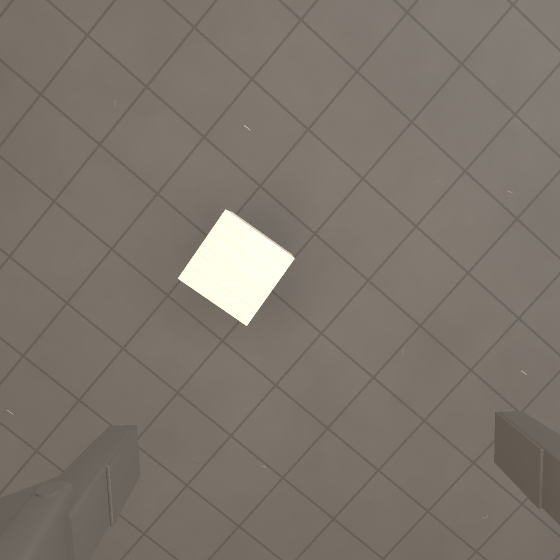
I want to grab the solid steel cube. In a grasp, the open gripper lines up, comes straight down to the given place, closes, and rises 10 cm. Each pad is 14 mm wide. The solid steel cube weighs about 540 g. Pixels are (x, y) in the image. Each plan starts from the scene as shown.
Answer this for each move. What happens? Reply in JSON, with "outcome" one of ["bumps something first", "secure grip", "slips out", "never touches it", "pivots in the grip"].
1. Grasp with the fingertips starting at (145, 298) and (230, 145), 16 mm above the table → {"outcome": "never touches it"}
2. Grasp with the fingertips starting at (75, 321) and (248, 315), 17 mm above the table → {"outcome": "bumps something first"}
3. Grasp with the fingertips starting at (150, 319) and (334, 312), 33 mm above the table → {"outcome": "slips out"}
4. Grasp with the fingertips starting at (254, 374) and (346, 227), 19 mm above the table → {"outcome": "never touches it"}
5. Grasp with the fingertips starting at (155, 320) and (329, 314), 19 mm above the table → {"outcome": "slips out"}
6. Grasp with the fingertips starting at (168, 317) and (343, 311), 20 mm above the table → {"outcome": "slips out"}
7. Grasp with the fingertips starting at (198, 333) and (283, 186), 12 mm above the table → {"outcome": "secure grip"}
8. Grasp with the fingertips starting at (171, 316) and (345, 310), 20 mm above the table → {"outcome": "slips out"}
